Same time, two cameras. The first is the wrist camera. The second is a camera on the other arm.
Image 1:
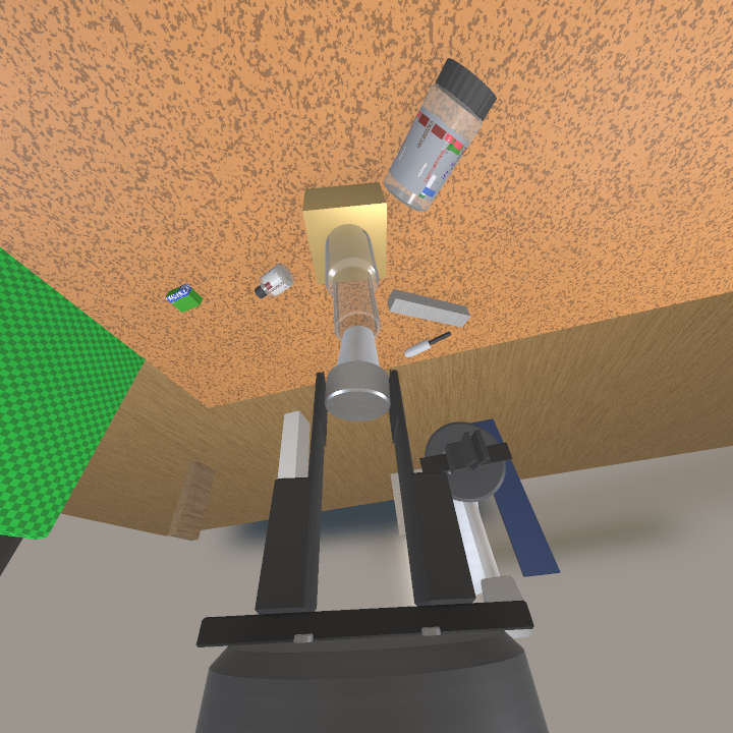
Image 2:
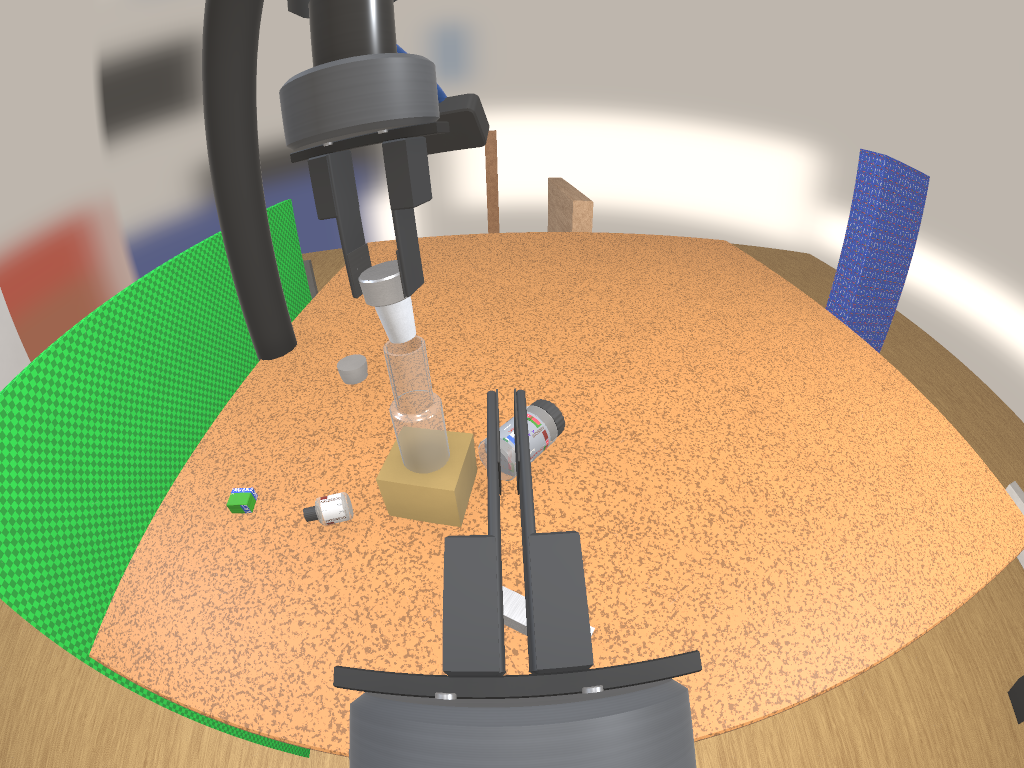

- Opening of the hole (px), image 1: (357, 329)
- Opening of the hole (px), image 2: (404, 344)
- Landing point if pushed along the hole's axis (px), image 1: (357, 329)
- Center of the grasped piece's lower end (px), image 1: (358, 336)
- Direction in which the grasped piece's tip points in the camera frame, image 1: [0.01, -0.80, 0.60]
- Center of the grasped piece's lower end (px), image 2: (402, 335)
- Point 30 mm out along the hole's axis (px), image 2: (396, 301)
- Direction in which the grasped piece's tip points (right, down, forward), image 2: [0.12, 0.78, 0.61]

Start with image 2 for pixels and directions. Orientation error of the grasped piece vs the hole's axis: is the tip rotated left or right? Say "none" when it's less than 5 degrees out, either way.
Right

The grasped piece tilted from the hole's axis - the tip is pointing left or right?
Right
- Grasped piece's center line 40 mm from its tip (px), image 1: (357, 397)

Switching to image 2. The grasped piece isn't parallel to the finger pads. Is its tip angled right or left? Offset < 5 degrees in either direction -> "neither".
neither
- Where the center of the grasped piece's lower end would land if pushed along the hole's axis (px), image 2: (404, 344)

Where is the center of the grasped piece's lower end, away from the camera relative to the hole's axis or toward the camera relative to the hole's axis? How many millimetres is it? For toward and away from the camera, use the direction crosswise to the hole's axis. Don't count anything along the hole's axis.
0 mm
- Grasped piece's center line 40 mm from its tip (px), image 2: (385, 278)
